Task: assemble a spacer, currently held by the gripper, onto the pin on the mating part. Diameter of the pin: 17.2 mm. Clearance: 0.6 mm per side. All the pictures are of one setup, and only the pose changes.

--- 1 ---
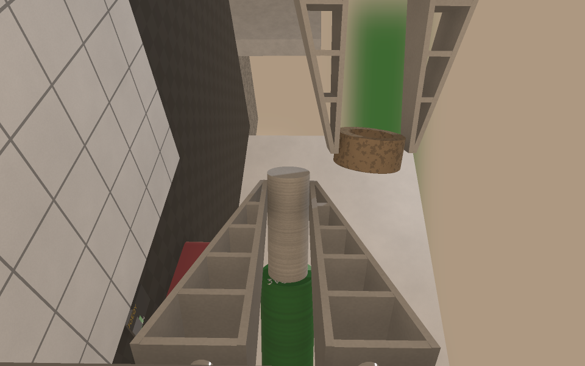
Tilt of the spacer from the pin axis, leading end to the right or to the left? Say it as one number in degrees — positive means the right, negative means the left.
-5

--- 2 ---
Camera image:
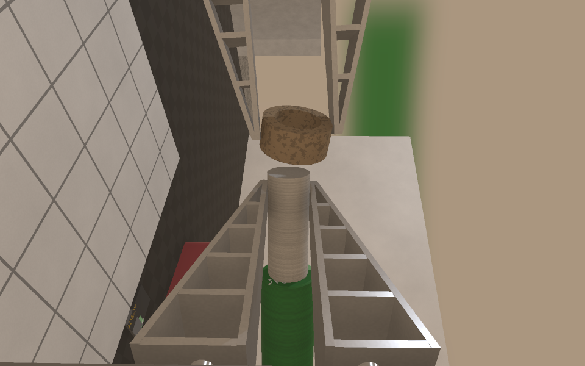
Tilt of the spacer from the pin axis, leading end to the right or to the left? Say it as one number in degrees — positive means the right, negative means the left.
-8

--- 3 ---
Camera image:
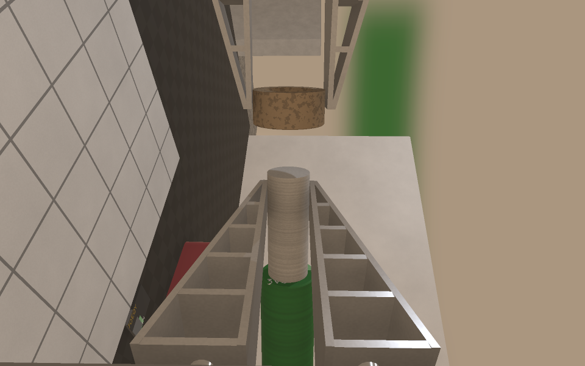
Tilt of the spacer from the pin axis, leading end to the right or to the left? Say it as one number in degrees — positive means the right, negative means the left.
0

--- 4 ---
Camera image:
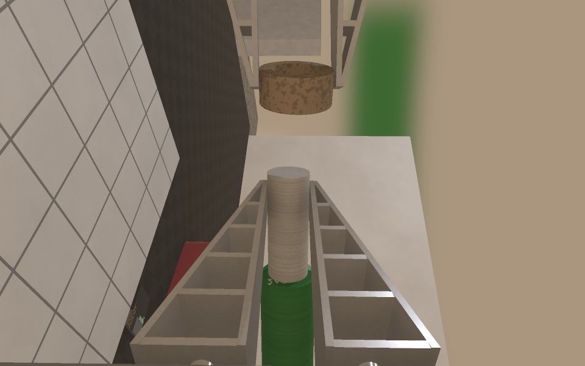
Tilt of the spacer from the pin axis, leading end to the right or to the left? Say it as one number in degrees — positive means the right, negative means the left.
-1

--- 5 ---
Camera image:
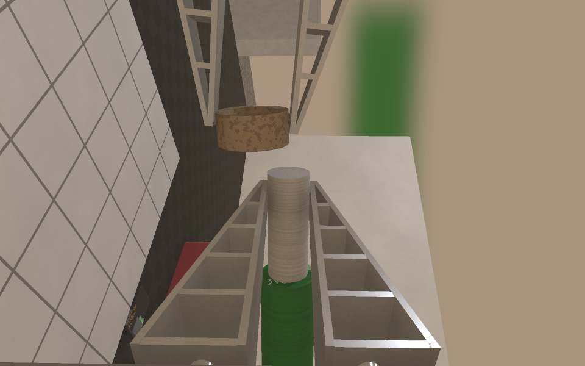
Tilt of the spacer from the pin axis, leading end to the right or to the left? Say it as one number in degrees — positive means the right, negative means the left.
2

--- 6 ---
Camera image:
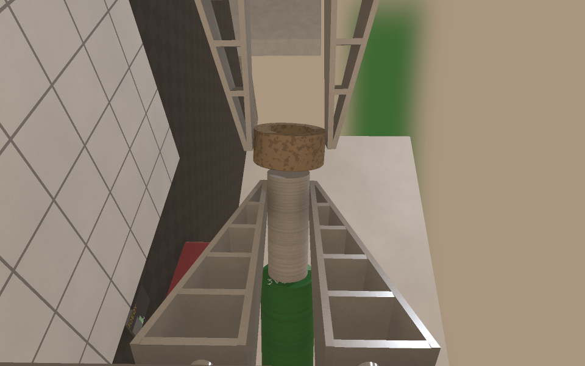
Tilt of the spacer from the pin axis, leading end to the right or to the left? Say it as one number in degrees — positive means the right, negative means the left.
-2

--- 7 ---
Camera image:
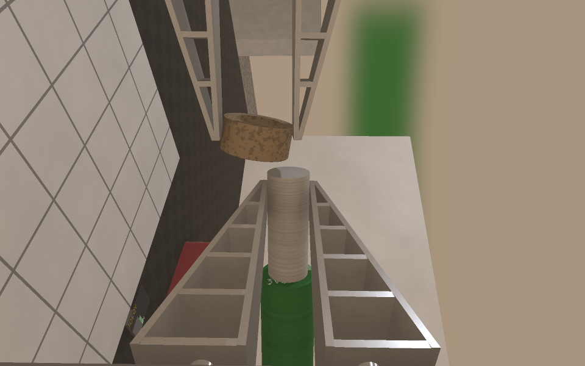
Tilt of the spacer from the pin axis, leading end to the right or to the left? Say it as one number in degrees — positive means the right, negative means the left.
-9

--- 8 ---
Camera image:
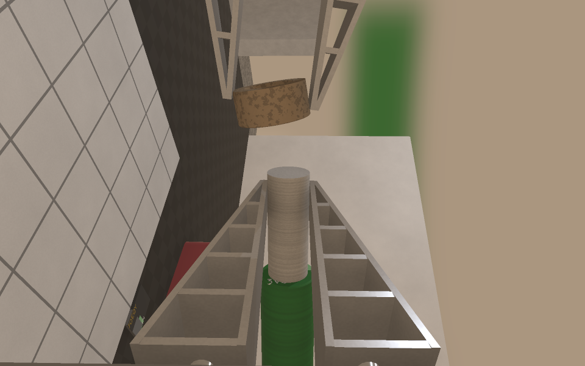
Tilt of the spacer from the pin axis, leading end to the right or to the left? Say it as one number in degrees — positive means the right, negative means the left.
10
